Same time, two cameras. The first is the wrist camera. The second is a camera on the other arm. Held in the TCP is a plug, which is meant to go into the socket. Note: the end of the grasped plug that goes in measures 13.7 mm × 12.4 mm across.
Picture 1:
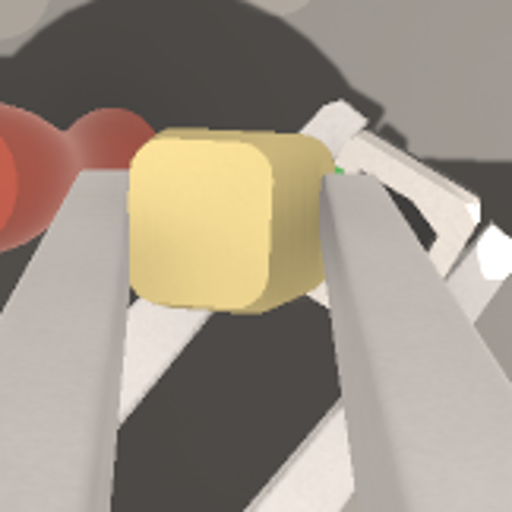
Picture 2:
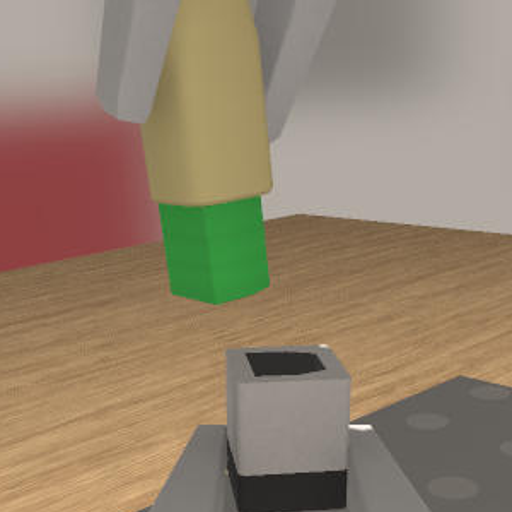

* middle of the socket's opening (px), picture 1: (375,242)
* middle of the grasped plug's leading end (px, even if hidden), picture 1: (291,207)
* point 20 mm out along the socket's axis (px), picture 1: (364,262)
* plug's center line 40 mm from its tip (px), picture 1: (208,221)
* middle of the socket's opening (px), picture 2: (285,362)
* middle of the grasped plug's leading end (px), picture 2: (223,291)
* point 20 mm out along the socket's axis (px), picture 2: (286,247)
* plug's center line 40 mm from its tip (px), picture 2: (191,31)
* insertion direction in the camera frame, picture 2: [0.00, 0.93, 0.38]
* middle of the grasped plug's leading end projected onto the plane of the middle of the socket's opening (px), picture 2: (224,365)
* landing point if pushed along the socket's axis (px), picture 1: (303,198)

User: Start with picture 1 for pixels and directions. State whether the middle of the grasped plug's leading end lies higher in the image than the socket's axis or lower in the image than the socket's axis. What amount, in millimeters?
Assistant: higher, 5.5 mm

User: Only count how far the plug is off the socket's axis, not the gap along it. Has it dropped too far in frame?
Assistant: No

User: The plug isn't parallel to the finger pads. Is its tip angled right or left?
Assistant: right

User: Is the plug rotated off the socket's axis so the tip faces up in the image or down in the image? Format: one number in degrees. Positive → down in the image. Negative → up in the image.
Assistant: 3

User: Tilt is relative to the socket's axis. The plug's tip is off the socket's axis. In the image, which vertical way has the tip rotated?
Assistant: Down

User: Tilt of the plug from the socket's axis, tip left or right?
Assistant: right

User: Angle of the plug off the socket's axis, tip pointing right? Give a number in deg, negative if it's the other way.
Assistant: 5

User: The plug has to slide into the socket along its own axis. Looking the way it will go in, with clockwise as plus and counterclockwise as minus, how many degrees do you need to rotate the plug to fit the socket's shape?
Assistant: +29°

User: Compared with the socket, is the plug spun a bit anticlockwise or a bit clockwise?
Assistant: anticlockwise

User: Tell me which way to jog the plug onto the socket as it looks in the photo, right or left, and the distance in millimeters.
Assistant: Right, 9.2 millimeters

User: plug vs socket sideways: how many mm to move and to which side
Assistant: 9.2 mm, right
